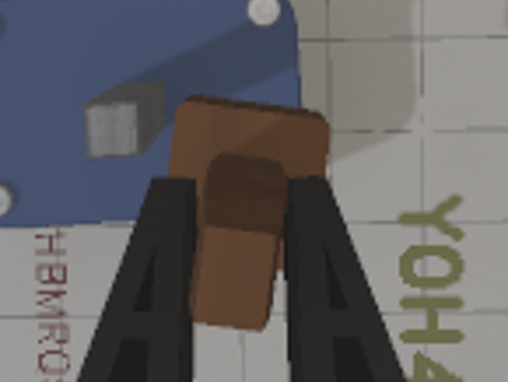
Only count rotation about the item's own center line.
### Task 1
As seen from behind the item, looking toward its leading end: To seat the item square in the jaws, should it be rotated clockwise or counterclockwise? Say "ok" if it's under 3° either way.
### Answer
counterclockwise
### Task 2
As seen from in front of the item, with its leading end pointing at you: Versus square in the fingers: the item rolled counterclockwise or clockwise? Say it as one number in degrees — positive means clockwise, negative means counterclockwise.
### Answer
-8.0
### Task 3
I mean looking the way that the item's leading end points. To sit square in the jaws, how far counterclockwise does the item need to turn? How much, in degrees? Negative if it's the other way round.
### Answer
8.0
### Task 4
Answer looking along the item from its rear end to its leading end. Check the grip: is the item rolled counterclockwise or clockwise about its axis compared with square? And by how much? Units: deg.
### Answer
clockwise, 8.0°
